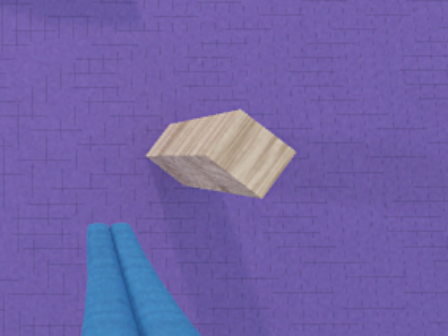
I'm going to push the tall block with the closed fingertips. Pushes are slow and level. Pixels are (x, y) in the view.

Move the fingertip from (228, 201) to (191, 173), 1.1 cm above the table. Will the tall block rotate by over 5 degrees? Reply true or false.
true
